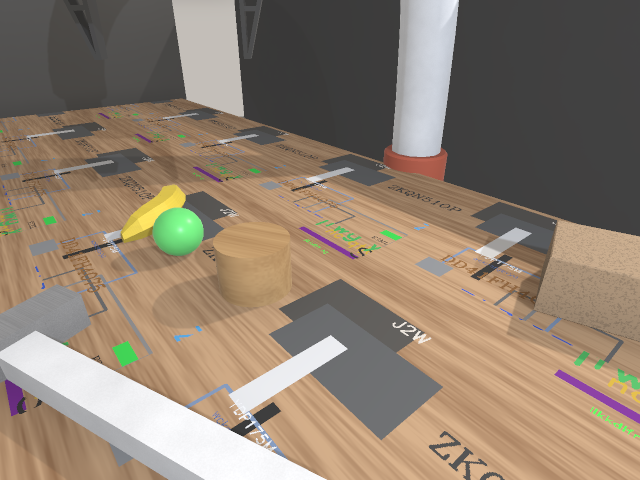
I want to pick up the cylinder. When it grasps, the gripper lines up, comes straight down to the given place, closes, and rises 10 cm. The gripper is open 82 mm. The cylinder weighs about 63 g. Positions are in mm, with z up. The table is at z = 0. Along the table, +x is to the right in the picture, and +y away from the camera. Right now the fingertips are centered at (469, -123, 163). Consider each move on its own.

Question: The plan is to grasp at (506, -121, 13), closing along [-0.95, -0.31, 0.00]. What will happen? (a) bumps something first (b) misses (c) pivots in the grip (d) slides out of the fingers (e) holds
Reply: e

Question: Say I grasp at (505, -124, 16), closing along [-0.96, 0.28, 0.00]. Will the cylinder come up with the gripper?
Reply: Yes

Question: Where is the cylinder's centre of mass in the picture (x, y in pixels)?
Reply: (254, 262)

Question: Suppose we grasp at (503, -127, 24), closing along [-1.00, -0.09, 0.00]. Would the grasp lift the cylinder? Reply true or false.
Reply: true

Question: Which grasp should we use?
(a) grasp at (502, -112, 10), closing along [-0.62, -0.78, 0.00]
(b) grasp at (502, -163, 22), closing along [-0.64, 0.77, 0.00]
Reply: (a)

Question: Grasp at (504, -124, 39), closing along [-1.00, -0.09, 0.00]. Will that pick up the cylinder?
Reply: Yes

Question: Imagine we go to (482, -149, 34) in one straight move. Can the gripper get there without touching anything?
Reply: No

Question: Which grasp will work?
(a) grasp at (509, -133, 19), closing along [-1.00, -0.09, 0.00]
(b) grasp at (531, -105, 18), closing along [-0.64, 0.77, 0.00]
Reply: (a)

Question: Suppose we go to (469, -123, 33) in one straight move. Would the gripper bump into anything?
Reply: Yes.

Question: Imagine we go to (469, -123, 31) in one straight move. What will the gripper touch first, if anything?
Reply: The cylinder
